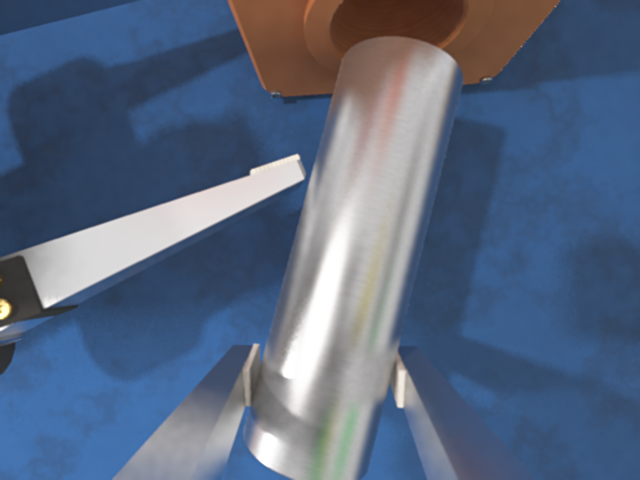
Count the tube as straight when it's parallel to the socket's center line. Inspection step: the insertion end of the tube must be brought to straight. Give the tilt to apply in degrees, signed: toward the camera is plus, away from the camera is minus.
5°
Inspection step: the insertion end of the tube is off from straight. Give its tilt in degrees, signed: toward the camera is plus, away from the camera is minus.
-5°
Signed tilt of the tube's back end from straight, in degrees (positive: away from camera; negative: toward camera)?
-5°
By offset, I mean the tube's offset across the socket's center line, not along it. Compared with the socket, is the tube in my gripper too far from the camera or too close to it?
It's too far from the camera.
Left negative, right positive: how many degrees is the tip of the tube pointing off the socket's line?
17°
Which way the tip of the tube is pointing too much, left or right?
It points too much to the right.
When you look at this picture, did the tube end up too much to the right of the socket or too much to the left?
right
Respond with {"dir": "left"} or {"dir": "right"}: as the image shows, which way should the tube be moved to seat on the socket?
{"dir": "left"}
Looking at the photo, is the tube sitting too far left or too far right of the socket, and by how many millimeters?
Too far right, 0.7 mm
